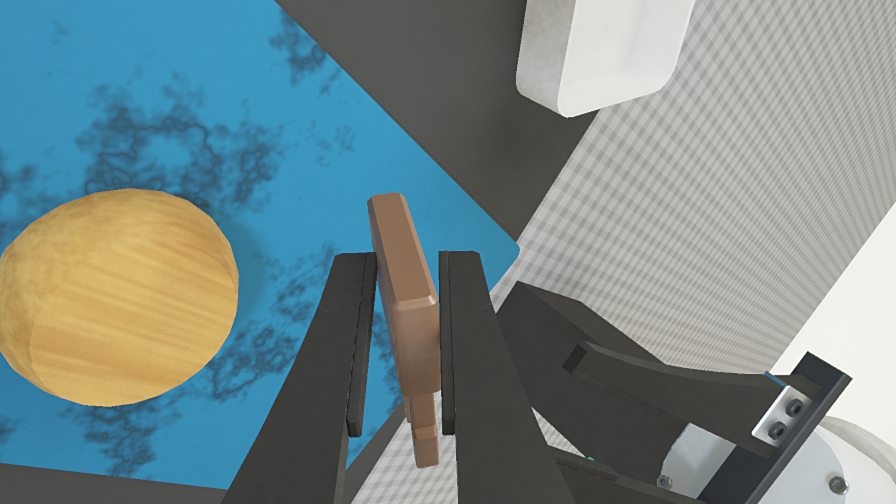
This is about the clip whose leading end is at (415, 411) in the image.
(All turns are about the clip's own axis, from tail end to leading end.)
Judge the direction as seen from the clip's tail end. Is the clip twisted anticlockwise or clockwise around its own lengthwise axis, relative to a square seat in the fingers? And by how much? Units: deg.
anticlockwise, 10.9°

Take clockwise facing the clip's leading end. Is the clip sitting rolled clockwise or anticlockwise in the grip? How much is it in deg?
clockwise, 10.9°
